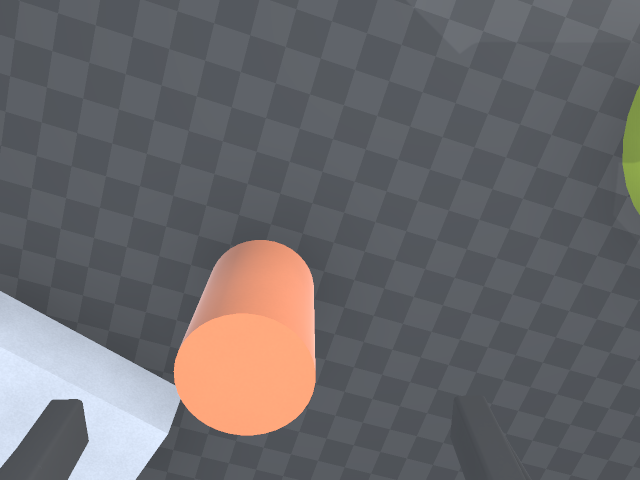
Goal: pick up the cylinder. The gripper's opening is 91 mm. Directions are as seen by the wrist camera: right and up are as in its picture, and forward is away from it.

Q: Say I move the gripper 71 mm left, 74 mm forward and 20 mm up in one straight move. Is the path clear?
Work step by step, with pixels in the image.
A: Path of the gripper's tip: (270, 419) to (101, 303)
Height above the table: 74 mm to -4 mm
After 52 mm, a finger hits the cylinder at (314, 373).
Answer: No.

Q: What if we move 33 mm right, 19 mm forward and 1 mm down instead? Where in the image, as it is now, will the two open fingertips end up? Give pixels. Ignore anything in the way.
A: (233, 401) and (552, 398)

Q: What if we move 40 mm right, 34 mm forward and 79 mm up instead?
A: (260, 128) and (553, 128)

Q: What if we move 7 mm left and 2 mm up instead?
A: (56, 413) and (422, 410)

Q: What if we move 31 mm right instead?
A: (210, 420) and (573, 417)

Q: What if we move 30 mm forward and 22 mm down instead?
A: (127, 460) and (428, 457)

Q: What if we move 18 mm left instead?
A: (13, 420) and (379, 417)

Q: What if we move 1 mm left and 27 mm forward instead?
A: (119, 391) and (426, 389)
